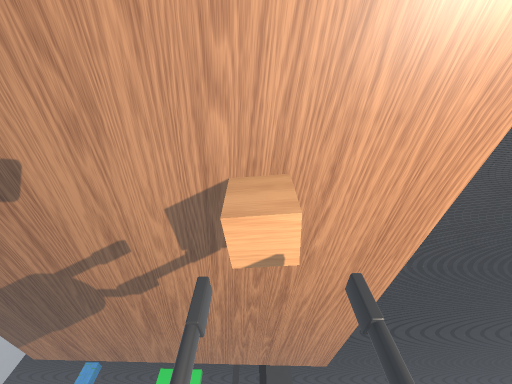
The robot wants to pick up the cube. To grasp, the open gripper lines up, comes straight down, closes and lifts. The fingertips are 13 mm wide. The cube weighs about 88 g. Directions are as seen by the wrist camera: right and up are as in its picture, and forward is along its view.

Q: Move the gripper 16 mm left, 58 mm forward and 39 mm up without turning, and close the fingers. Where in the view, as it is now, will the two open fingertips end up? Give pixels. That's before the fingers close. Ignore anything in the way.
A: (207, 207) and (297, 205)

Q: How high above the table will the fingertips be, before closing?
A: 15 mm

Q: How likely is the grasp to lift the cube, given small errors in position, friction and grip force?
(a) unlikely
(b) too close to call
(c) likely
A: c
